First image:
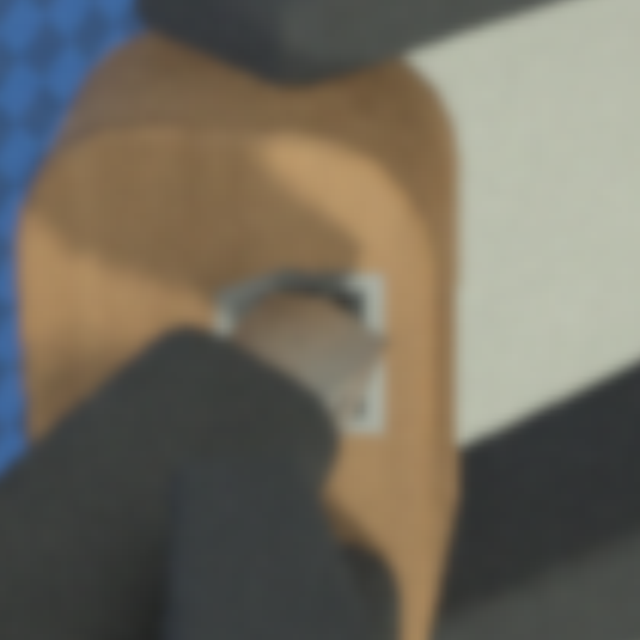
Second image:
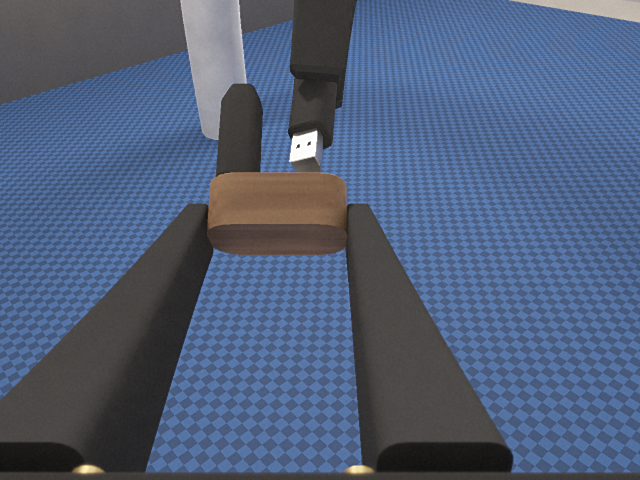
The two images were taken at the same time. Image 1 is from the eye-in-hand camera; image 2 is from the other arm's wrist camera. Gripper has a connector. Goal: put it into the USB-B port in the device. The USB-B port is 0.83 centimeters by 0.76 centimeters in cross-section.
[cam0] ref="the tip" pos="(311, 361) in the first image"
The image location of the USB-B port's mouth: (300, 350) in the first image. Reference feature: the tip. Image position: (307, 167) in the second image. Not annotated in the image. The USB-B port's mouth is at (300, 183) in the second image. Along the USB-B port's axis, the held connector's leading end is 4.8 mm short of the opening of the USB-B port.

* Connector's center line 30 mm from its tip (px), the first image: (81, 582)
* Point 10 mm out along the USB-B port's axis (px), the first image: (275, 431)
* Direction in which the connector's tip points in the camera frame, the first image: [0.38, -0.43, 0.82]
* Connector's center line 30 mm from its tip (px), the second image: (314, 99)
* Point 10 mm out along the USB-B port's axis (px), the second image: (301, 153)
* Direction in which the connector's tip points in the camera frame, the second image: [-0.07, 0.81, -0.58]
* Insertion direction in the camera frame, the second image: [0.00, 0.93, -0.36]
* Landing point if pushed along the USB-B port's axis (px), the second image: (306, 181)
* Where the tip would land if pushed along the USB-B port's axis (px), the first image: (322, 323)

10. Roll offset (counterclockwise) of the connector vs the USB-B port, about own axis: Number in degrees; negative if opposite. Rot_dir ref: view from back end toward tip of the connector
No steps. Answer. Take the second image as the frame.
-23

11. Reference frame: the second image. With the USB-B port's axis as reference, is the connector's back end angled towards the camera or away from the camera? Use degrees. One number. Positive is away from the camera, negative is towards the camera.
14

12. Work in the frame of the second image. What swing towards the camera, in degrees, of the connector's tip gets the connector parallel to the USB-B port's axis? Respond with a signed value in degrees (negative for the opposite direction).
-14

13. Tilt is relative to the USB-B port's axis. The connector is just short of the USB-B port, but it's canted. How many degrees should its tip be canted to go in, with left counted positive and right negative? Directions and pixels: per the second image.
-4°

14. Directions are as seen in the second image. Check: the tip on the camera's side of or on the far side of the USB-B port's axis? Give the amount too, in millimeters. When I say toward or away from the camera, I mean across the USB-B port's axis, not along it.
Camera's side, 1 mm

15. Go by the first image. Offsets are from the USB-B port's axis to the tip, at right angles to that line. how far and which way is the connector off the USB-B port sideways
1 mm right
